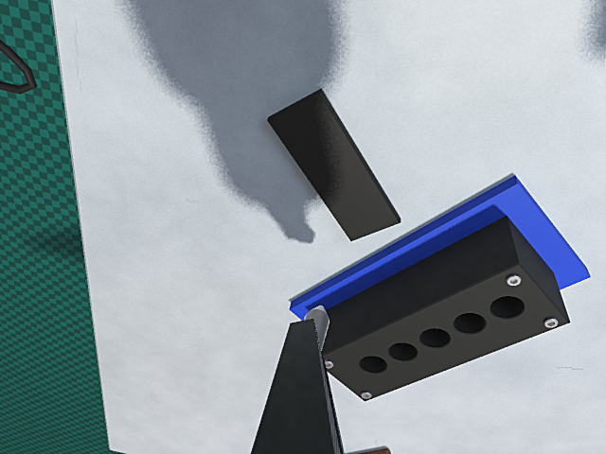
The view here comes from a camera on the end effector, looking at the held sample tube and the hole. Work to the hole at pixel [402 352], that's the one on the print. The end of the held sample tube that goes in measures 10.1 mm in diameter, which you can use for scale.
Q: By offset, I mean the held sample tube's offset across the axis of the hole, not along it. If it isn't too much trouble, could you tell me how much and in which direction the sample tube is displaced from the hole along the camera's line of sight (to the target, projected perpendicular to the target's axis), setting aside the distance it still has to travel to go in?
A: 24.4 mm toward the camera

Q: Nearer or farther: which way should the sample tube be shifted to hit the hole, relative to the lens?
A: Farther

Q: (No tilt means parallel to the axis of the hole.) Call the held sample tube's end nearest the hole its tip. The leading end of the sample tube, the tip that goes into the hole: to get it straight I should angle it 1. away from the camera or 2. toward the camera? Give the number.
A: 2

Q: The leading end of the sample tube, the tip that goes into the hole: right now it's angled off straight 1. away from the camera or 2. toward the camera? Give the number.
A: 1
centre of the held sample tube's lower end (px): [320, 307]
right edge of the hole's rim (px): [417, 353]
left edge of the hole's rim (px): [388, 351]
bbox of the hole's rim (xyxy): [388, 343, 417, 361]
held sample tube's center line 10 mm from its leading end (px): [316, 321]
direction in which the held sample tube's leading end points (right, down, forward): [0.20, -0.41, 0.89]

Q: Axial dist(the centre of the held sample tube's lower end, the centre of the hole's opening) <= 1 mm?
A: yes
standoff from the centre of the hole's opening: 0.5 mm
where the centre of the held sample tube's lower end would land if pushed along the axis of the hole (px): [321, 307]
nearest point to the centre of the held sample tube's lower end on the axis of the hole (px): [402, 353]
